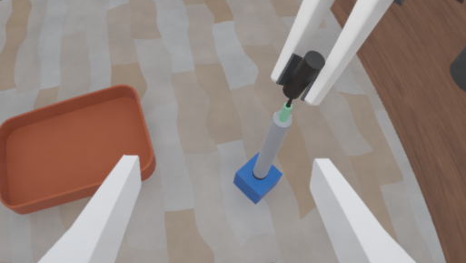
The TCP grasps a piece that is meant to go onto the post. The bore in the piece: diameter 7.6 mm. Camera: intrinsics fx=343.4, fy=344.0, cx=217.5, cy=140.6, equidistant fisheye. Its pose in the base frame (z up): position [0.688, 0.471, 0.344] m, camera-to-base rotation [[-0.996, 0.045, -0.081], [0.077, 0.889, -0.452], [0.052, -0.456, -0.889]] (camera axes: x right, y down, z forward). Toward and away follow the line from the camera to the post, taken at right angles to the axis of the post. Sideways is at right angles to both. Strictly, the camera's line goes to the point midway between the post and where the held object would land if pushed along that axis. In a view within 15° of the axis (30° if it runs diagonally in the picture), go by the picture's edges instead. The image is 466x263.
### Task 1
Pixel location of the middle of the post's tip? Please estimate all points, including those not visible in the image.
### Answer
(291, 96)
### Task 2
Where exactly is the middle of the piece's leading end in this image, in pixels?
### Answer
(291, 91)
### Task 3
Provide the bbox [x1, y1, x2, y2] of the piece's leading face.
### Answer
[282, 82, 300, 99]
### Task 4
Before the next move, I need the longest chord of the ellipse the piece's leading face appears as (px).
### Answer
19
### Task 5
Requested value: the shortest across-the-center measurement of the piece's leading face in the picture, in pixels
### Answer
15
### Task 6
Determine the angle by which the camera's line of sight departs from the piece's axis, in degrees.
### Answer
36
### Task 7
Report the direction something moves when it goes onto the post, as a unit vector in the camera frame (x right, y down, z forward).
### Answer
[-0.05, 0.46, 0.89]
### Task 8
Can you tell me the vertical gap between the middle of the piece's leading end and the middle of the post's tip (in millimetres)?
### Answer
3.4
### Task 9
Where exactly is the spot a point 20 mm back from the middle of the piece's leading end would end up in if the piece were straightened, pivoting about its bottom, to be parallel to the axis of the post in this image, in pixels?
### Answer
(299, 70)
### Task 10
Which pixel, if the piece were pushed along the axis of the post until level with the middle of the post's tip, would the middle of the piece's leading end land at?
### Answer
(290, 94)
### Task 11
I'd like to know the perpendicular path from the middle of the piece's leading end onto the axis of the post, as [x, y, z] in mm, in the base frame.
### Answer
[-0.9, 1.7, 0.0]
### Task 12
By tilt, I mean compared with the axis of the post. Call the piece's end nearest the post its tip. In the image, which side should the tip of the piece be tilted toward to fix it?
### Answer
Right
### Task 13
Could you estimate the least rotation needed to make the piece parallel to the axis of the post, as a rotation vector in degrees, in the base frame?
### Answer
[8, 6, 0]
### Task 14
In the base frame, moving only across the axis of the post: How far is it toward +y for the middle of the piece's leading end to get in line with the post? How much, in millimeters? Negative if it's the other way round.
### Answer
+1.7
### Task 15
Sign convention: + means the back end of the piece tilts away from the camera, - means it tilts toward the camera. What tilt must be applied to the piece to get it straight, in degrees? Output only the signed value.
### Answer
+4
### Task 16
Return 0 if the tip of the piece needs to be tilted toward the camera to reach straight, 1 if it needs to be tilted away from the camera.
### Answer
0
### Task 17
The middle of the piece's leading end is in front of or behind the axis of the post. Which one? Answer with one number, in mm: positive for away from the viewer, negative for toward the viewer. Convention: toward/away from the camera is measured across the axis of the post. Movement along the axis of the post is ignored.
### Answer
+1.0
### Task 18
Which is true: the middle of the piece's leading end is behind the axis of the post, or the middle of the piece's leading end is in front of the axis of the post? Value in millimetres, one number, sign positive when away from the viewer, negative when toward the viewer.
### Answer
+1.0
